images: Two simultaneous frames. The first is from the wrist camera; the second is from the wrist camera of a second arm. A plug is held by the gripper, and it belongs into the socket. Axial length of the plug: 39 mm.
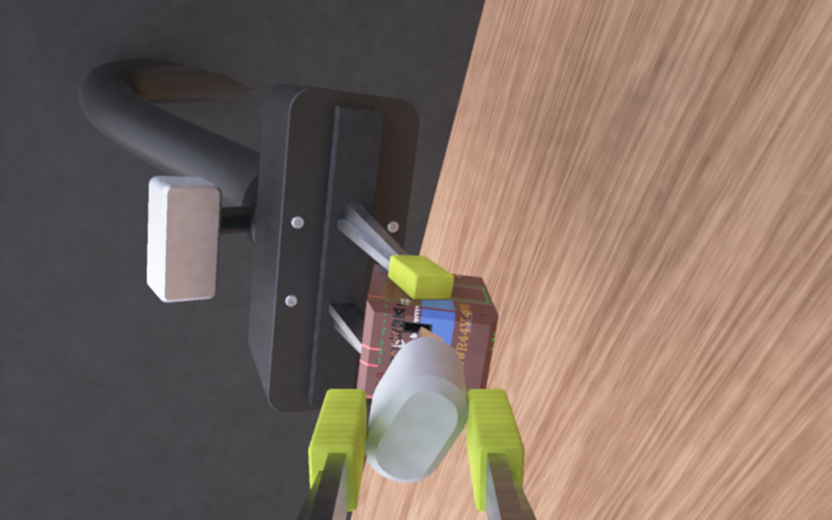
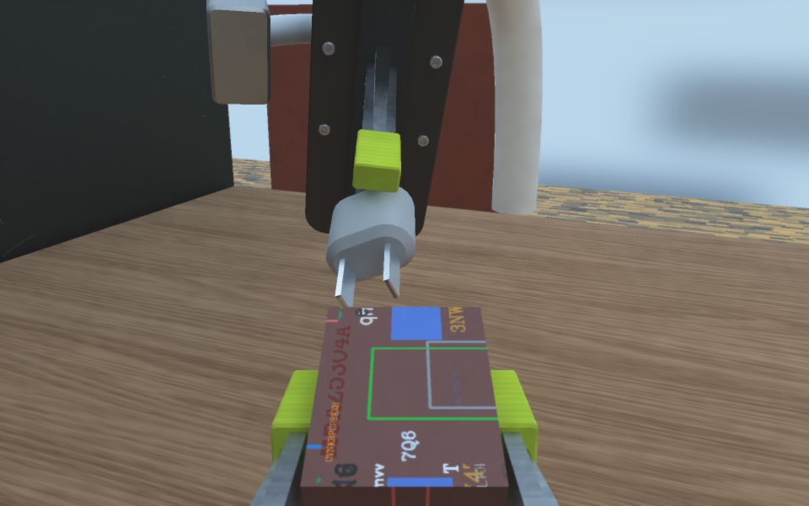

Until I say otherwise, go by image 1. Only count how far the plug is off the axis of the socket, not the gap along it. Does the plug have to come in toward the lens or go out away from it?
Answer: out
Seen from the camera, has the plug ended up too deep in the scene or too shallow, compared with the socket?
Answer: Too shallow
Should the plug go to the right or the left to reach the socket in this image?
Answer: The left
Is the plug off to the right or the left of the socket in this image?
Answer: The right
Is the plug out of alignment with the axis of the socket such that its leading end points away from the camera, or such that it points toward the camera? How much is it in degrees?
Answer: 0 degrees
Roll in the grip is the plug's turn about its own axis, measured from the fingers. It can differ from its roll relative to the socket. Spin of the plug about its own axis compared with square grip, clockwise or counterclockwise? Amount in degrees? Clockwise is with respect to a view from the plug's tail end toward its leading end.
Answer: Clockwise, 30 degrees
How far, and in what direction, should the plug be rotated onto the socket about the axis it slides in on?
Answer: 23 degrees counterclockwise
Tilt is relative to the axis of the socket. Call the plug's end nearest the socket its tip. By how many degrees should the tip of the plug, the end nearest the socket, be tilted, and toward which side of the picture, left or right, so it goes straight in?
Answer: 2° to the left
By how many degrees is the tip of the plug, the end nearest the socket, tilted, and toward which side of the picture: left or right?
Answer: 2° to the right
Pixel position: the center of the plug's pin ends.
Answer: [418, 354]
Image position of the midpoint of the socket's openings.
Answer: [414, 349]
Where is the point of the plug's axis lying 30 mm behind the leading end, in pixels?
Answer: [416, 413]
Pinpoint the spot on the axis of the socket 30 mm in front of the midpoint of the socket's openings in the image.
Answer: [416, 399]
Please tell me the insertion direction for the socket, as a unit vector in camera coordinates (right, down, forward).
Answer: [-0.02, -0.25, 0.97]
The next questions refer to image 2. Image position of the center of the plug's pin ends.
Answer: [367, 297]
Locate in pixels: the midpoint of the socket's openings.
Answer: [390, 352]
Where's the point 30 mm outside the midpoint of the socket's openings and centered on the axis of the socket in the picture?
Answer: [392, 267]
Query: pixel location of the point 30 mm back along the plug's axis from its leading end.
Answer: [372, 226]
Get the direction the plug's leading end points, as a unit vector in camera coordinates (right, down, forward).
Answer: [0.00, 0.61, -0.79]
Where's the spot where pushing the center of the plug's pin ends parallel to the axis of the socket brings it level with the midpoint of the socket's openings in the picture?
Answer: [363, 351]
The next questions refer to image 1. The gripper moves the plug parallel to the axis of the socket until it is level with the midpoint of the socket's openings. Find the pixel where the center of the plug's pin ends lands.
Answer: [416, 329]
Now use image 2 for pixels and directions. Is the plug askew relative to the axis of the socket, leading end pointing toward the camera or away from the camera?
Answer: Away
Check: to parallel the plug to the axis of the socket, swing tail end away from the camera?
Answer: Yes
